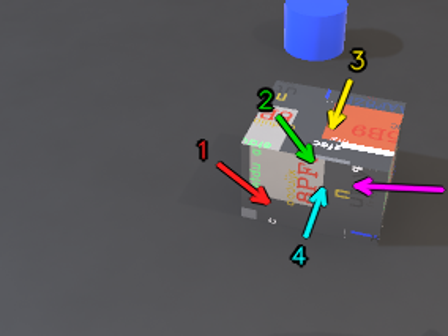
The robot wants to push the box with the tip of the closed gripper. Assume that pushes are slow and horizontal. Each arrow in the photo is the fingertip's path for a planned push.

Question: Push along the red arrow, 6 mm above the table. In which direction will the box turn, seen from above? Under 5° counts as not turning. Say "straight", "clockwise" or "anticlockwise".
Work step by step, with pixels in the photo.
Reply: The push goes from (219, 164) to (266, 201).
In the photo, it goes mostly right.
The center of mass is at (324, 158). Projected to the push's height, it's at (322, 186).
The push's line passes below the center of mass.
Pushing right, below the center of mass, turns it counterclockwise.
Answer: anticlockwise
